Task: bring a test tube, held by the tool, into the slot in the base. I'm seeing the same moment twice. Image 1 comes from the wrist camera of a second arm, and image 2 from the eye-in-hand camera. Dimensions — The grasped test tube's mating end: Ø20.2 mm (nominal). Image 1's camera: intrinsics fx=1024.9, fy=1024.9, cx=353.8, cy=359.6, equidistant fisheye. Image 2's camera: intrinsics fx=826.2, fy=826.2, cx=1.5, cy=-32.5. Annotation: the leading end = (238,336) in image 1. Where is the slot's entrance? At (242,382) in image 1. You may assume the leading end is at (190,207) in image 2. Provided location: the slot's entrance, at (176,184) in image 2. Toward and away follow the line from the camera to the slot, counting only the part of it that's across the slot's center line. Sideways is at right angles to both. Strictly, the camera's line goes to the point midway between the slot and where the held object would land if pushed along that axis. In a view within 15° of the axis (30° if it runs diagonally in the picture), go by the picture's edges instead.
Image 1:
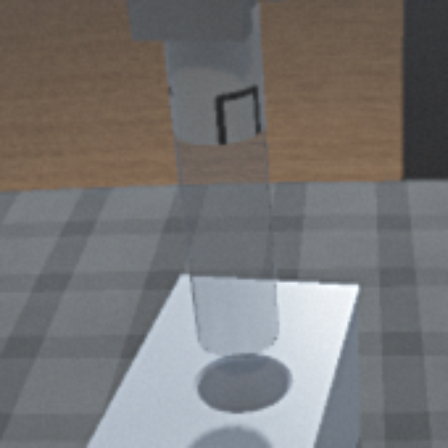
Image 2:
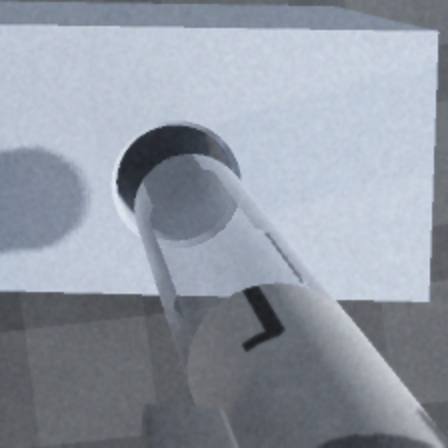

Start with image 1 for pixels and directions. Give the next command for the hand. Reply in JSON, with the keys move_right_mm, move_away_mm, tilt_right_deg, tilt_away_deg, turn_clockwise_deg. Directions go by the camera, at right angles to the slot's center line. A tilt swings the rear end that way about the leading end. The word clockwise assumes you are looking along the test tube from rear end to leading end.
{"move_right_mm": 0.1, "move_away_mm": 0.0, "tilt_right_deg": 0, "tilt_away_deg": 1, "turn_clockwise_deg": 0}
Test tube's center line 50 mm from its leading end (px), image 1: (221,149)
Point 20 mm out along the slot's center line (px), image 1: (236,315)
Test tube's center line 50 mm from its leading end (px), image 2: (264,346)
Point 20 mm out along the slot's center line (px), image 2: (197,220)
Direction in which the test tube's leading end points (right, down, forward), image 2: [0.05, -0.04, 1.00]
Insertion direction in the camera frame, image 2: [0.03, -0.04, 1.00]
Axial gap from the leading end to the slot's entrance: 13.9 mm
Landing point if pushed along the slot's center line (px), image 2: (176,184)
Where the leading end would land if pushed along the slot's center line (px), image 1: (242,382)
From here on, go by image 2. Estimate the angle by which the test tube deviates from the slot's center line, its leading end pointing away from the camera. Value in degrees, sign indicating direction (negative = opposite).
1
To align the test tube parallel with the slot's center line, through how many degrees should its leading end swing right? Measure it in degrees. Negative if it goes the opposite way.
-1
